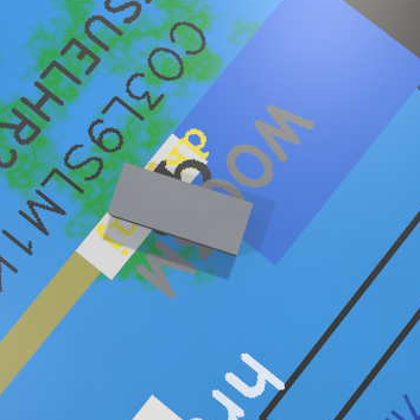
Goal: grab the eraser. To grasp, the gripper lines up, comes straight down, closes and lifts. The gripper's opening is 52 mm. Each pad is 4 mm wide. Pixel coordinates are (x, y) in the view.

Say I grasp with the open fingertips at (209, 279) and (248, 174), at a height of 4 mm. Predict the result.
It's held firmly, and lifts cleanly.
